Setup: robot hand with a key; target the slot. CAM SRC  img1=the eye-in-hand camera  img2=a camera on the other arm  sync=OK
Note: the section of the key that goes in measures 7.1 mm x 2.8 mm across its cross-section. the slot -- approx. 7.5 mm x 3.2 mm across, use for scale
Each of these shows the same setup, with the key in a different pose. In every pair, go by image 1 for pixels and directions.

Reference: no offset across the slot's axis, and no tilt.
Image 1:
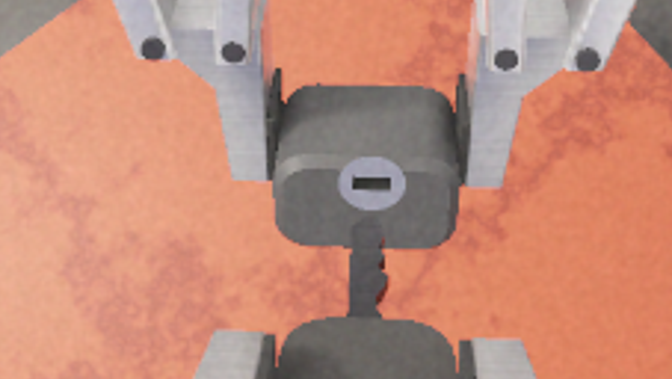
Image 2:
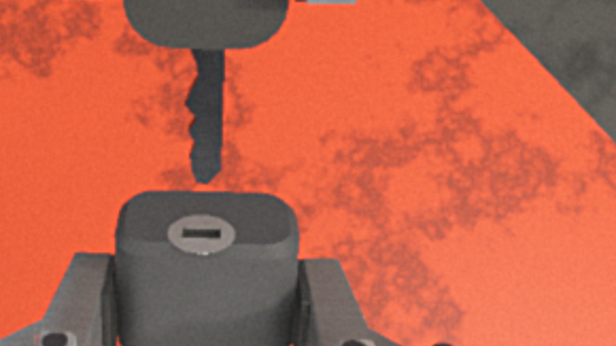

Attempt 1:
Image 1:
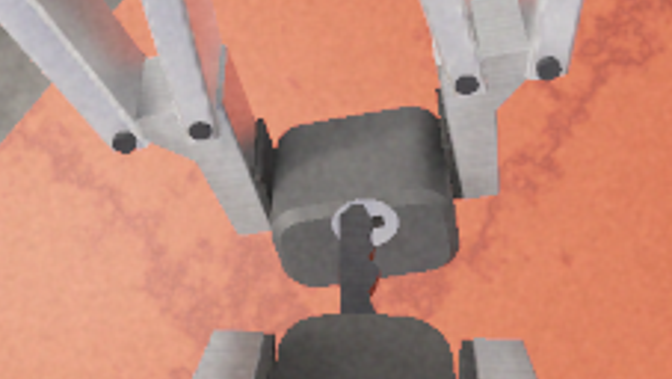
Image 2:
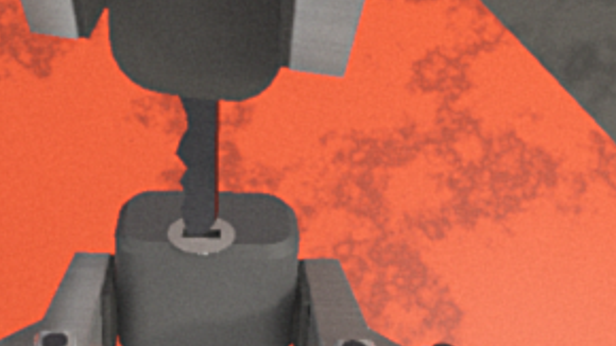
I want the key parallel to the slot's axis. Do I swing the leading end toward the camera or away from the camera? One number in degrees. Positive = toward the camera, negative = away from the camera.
1
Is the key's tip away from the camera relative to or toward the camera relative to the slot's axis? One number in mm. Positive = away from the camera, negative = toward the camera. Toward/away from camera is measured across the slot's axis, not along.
-12
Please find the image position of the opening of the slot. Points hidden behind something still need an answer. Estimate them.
x=365, y=223
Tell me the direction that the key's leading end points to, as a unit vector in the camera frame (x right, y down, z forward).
[-0.03, -0.63, 0.78]

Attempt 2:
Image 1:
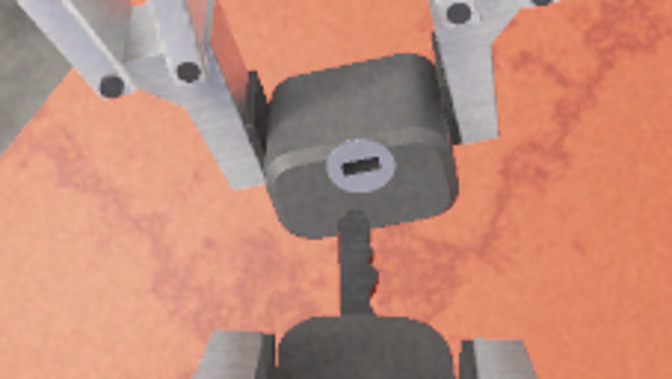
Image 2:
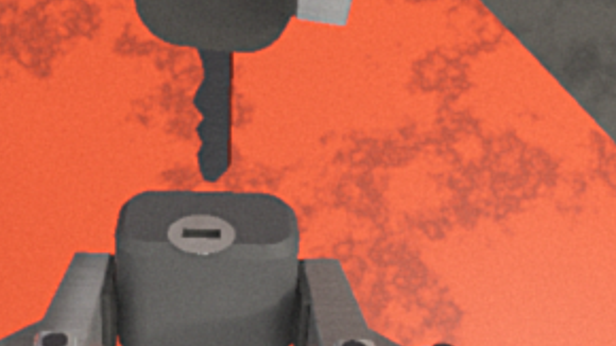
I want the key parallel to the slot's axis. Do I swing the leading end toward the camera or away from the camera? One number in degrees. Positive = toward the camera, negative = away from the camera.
0
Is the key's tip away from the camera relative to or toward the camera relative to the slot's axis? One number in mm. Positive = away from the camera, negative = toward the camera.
3
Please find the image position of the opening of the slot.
x=360, y=166
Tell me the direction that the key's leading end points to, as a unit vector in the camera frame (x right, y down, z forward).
[-0.03, -0.60, 0.80]

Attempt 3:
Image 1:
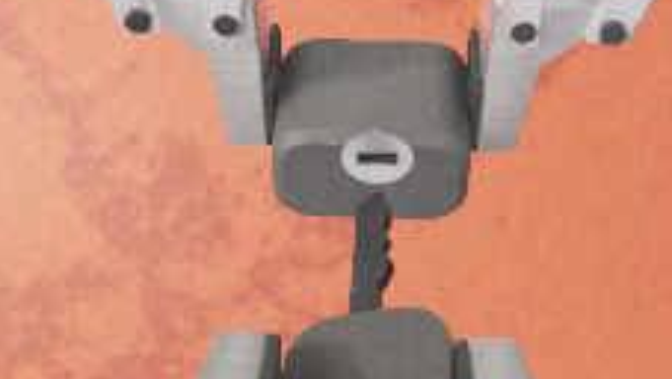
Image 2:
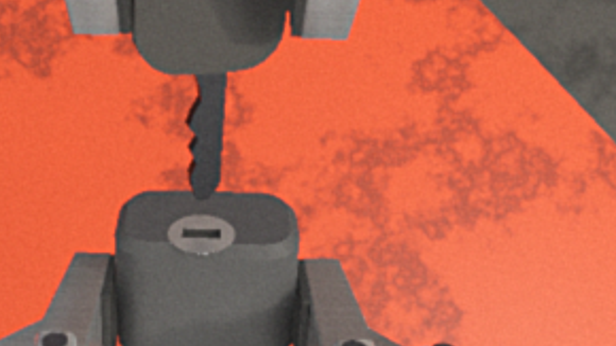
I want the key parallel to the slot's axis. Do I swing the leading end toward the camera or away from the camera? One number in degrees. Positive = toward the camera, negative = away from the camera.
0
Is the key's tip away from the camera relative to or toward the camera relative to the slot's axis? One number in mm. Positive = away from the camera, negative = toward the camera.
4
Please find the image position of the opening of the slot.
x=377, y=158
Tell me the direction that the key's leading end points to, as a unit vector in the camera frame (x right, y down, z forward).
[0.06, -0.69, 0.72]

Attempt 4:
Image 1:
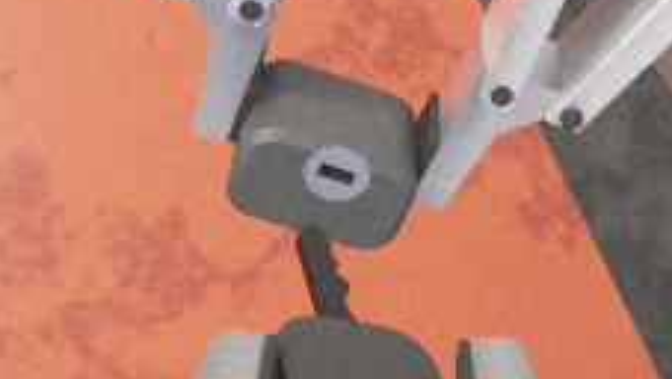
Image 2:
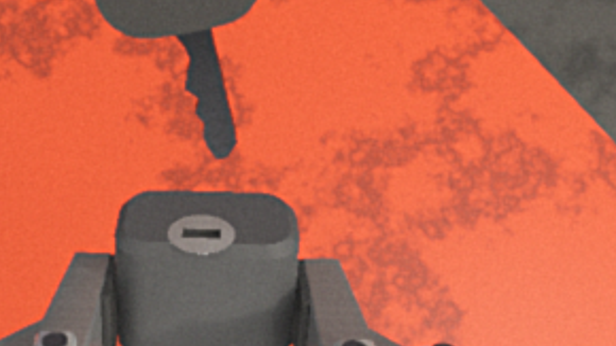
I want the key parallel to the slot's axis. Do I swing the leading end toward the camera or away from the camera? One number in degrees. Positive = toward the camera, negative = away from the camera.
3
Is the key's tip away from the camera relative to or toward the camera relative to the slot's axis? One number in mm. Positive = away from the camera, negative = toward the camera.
1
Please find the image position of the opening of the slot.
x=336, y=174
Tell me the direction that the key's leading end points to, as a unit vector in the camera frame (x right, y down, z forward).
[-0.23, -0.53, 0.82]

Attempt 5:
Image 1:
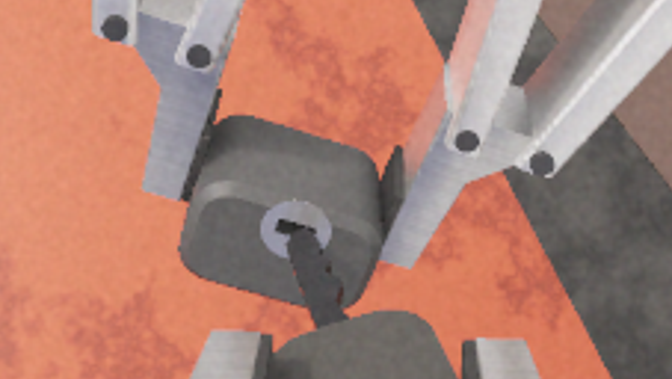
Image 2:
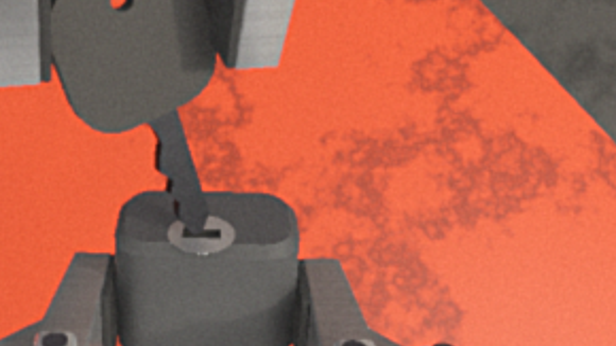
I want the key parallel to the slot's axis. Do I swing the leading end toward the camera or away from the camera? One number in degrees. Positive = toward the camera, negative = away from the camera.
-1
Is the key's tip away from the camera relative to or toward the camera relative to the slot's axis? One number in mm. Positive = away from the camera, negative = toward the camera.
1
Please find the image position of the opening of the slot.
x=295, y=230
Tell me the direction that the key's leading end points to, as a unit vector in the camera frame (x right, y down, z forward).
[-0.27, -0.51, 0.82]
